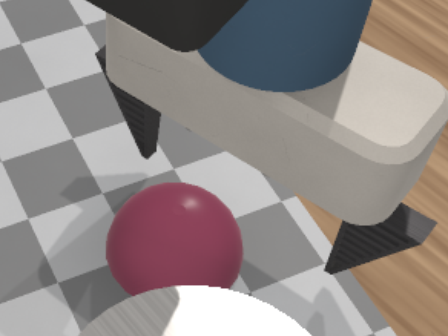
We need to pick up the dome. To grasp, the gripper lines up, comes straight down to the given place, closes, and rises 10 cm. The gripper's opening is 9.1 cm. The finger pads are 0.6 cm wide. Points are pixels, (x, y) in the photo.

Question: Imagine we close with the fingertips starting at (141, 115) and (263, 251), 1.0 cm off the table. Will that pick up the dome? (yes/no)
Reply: no
